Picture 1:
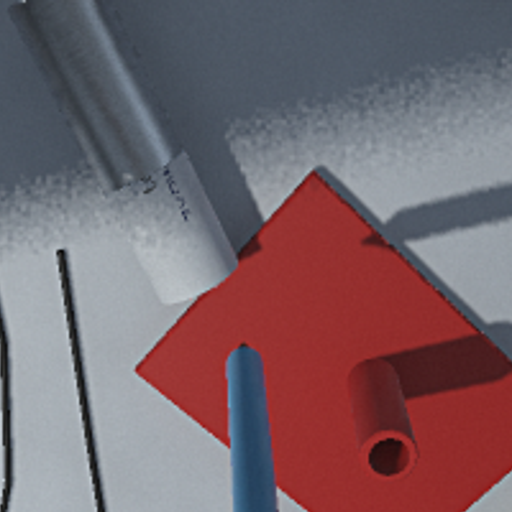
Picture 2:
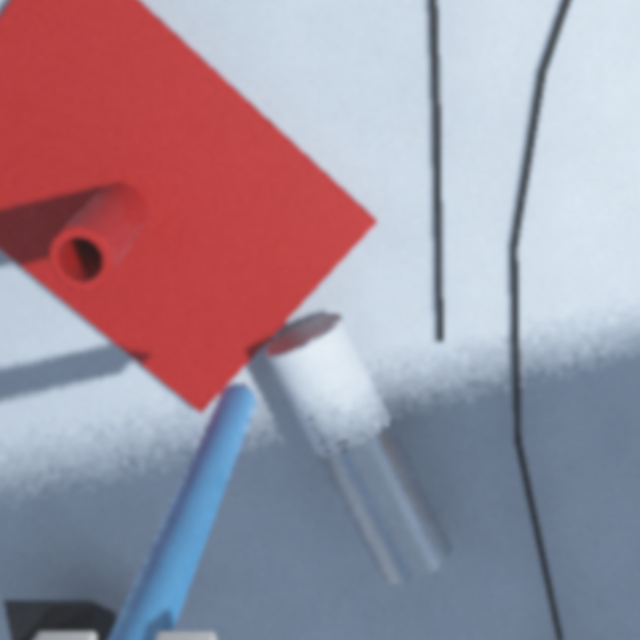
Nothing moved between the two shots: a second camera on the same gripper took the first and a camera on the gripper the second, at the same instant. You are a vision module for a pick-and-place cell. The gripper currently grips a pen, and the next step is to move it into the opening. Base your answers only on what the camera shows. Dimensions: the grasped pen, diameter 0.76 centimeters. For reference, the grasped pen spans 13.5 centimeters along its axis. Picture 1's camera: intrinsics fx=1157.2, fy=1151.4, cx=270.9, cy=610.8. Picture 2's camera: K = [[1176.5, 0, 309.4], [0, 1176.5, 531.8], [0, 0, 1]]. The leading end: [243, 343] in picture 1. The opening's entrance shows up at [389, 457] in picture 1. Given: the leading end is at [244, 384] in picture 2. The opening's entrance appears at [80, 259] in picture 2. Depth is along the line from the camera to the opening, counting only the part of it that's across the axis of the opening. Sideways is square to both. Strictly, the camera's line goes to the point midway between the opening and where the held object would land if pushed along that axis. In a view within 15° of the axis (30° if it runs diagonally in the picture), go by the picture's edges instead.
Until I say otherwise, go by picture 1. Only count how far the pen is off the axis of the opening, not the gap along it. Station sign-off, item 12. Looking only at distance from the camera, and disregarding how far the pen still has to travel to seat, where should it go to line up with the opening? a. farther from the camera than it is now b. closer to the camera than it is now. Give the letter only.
a
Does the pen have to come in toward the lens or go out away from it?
out
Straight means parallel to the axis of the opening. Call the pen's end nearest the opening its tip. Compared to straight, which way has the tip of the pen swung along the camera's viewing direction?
Toward the camera
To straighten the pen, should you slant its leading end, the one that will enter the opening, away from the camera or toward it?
away
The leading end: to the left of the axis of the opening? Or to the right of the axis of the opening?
Left
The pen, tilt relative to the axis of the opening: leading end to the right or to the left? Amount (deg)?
2 degrees left
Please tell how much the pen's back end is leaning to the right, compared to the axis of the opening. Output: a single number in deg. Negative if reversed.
2
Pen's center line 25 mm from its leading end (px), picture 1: [247, 394]
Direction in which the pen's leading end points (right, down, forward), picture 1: [-0.05, -0.59, 0.81]
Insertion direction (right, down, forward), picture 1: [-0.01, -0.56, 0.83]
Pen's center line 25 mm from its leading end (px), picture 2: [227, 425]
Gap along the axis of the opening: 0.2 mm
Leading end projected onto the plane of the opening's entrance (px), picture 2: [244, 384]
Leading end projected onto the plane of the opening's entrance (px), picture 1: [243, 343]
